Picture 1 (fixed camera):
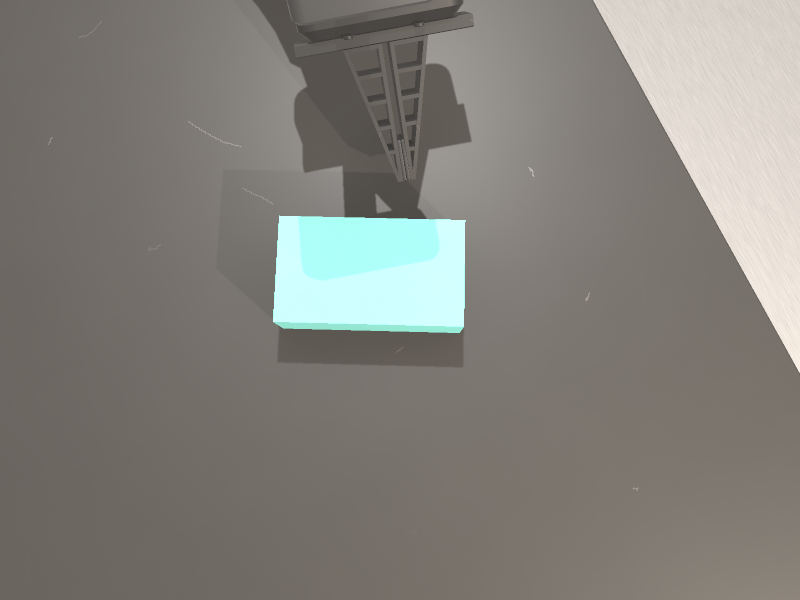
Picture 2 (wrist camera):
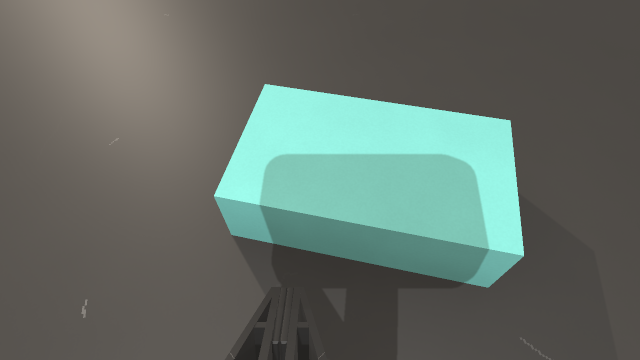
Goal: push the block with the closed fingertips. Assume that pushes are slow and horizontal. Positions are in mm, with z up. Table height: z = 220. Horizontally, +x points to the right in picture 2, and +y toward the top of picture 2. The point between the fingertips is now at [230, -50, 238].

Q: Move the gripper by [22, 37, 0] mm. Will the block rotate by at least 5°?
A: No.
